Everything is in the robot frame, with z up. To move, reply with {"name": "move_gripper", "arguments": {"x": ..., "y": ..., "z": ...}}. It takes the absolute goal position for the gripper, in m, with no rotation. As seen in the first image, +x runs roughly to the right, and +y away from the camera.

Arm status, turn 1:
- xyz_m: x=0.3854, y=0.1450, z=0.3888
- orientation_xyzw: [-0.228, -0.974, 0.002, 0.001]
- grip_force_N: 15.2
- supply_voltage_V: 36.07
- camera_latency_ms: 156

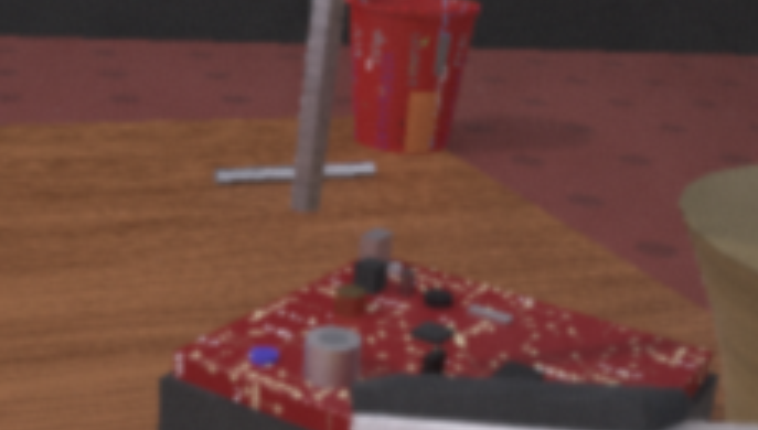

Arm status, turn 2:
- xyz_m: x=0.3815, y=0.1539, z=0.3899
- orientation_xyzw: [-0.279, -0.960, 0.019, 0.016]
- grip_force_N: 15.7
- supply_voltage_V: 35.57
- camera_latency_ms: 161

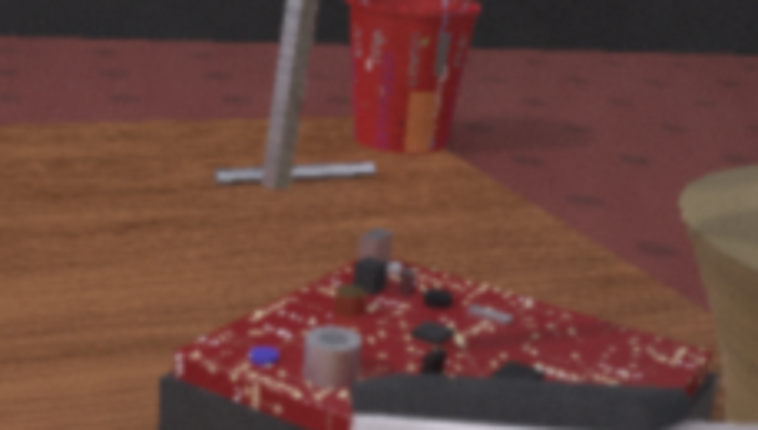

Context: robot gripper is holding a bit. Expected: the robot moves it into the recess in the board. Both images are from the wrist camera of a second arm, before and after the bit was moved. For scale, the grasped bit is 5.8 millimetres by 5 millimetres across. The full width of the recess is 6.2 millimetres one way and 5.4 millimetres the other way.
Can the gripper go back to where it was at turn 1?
{"name": "move_gripper", "arguments": {"x": 0.3854, "y": 0.1450, "z": 0.3888}}
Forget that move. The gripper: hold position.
{"name": "move_gripper", "arguments": {"x": 0.3815, "y": 0.1539, "z": 0.3899}}
